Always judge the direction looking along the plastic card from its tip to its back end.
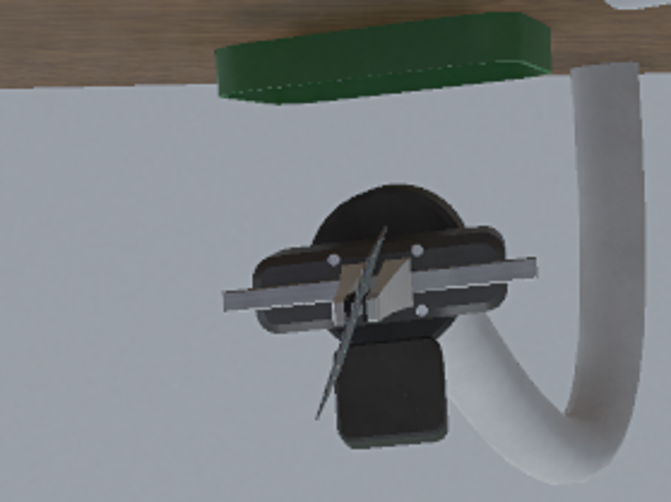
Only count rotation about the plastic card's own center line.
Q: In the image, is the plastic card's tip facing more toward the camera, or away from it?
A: Toward
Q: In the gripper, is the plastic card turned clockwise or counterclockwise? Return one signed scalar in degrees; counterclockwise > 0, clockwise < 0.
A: -24
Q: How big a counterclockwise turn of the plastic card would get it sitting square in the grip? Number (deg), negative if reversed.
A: 24
